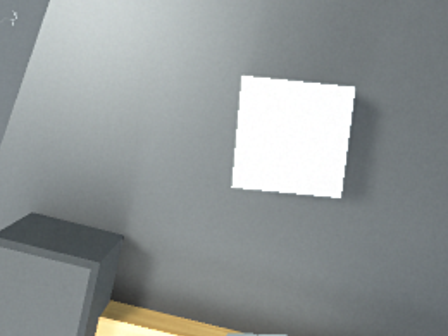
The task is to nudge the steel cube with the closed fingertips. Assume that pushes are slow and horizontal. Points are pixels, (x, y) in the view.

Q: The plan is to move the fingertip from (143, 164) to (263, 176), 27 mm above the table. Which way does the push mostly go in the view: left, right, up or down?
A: right

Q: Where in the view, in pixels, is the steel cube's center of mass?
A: (289, 132)

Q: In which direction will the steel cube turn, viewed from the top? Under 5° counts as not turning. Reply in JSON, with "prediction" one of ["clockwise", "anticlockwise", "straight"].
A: {"prediction": "anticlockwise"}
